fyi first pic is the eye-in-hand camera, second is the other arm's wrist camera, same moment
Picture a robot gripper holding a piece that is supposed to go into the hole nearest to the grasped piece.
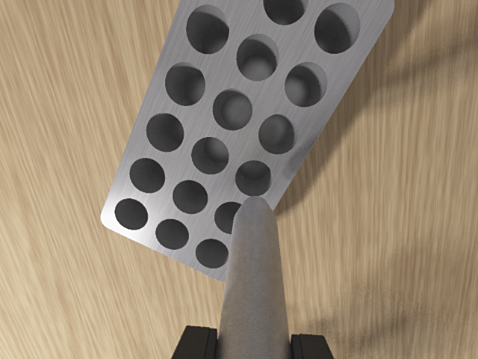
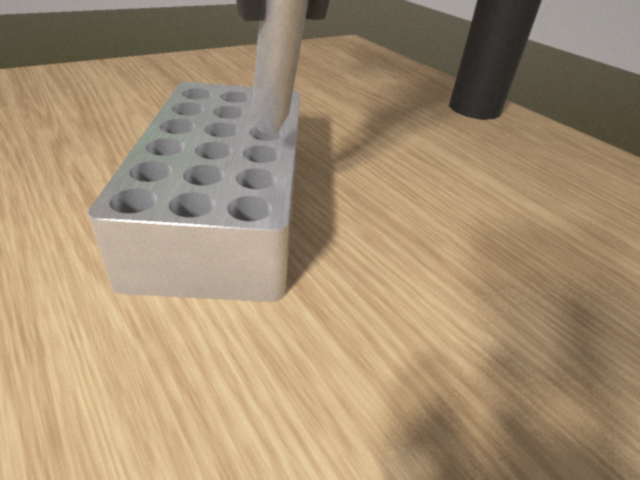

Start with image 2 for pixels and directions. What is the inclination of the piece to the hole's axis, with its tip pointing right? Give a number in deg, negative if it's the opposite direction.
-5
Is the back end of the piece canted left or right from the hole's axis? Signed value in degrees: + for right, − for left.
5
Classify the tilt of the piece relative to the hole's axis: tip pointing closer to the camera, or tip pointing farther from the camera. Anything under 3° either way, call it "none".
farther
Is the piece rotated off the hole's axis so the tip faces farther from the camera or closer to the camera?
farther
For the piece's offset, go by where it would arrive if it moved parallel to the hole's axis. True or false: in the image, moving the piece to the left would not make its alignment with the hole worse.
True
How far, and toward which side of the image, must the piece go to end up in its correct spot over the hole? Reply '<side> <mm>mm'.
left 4.8mm
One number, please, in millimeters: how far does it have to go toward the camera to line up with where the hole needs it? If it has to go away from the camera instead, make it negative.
-9.3 mm
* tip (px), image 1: (255, 206)
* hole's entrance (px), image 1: (253, 178)
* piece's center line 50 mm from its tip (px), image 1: (254, 280)
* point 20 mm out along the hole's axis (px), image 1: (253, 187)
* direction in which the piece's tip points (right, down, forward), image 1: [0.07, -0.52, 0.85]
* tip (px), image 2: (268, 126)
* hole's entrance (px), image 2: (261, 153)
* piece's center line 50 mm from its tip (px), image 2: (277, 57)
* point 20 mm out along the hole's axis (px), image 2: (261, 127)
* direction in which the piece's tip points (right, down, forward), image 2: [-0.20, 0.57, 0.80]
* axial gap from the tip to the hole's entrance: 24.9 mm
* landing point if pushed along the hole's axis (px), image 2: (268, 160)
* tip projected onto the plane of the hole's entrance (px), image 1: (254, 193)
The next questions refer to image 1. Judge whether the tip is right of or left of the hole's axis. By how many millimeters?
right, 0.5 mm
